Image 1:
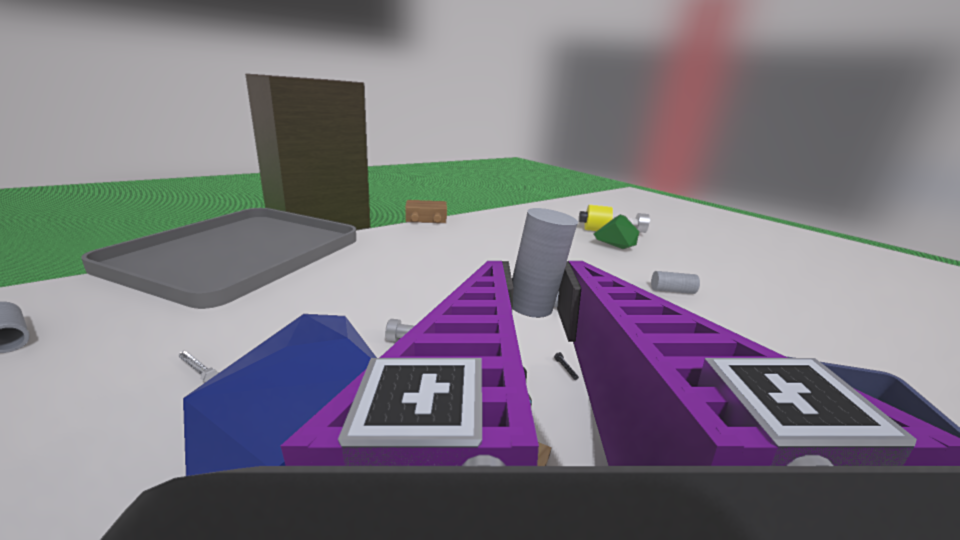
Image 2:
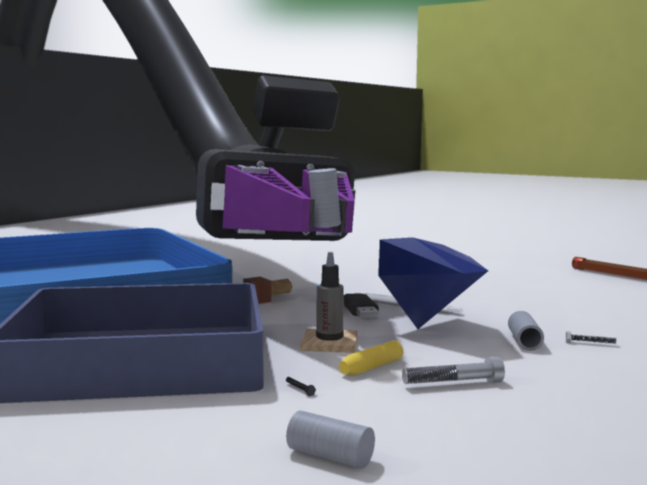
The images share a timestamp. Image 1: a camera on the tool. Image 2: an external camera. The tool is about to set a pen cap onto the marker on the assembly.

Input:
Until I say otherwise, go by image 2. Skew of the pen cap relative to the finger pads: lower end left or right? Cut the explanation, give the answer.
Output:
Right
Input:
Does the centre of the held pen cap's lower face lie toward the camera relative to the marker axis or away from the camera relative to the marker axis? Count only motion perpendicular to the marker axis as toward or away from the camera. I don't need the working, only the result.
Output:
Toward
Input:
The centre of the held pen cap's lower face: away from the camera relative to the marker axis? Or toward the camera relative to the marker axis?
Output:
Toward
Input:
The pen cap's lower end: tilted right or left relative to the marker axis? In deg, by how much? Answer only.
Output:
Right, 6°
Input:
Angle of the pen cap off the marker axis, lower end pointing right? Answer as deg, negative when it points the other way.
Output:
6
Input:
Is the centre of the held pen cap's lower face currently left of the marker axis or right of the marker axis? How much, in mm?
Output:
Left, 2 mm
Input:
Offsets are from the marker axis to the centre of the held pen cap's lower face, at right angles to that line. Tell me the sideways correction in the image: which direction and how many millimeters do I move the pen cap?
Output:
Right, 2 mm
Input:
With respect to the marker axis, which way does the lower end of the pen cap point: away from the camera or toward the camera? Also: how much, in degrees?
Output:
Away, 2°
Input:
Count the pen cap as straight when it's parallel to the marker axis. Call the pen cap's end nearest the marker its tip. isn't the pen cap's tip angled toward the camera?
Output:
no
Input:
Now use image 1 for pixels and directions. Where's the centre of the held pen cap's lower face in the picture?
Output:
(529, 305)
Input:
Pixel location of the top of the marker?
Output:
(515, 352)
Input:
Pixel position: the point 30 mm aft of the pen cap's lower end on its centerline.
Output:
(552, 217)
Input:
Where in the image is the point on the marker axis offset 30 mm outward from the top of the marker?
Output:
(526, 269)
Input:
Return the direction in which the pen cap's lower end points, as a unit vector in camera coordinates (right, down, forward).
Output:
[-0.17, 0.90, 0.40]
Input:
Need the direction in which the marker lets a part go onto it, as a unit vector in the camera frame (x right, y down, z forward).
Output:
[-0.07, 0.91, 0.40]
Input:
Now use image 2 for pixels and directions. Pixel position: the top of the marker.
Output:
(330, 252)
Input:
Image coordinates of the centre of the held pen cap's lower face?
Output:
(327, 225)
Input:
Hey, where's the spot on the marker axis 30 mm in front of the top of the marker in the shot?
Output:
(330, 198)
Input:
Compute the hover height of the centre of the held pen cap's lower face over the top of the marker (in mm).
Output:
16 mm
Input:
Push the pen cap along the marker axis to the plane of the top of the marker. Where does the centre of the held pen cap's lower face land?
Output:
(327, 253)
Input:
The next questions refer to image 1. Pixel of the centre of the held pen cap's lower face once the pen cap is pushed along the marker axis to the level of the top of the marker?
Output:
(524, 346)
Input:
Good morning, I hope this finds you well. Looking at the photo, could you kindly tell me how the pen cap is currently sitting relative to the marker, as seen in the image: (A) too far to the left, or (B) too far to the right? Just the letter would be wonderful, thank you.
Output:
B
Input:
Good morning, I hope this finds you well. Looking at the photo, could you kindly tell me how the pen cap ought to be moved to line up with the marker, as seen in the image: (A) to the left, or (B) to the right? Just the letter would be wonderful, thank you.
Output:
A
